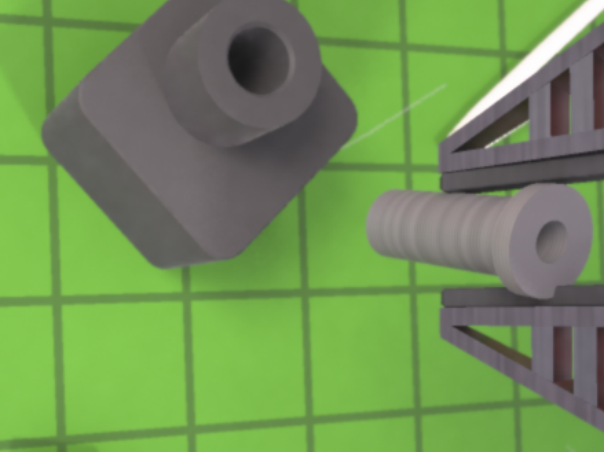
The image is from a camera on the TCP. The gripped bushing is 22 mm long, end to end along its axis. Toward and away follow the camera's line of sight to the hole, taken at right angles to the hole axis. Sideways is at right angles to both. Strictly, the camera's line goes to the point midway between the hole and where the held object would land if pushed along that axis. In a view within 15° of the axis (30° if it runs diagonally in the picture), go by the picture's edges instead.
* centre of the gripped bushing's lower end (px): [393, 223]
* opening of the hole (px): [261, 59]
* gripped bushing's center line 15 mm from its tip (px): [492, 235]
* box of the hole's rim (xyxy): [229, 25, 291, 93]
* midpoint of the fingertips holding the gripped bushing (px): [447, 241]

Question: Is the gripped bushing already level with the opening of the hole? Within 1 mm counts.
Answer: no
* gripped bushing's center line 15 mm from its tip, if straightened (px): [483, 207]
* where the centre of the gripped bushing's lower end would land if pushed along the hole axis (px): [342, 232]

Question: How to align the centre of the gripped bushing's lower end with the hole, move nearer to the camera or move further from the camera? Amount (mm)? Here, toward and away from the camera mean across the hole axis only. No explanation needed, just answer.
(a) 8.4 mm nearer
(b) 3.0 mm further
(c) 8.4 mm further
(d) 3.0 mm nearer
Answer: d

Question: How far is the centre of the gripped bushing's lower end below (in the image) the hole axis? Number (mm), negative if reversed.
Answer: 25.7

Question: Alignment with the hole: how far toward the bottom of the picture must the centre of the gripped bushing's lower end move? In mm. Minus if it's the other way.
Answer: -25.7

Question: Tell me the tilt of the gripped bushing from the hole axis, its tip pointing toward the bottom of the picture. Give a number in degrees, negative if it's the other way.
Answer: -12.4

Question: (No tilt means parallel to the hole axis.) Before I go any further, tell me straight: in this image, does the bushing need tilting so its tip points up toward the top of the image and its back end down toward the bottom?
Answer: No

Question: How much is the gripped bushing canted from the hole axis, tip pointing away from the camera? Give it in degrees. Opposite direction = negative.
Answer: -1.4

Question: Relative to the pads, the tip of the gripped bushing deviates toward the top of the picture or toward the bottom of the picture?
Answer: up
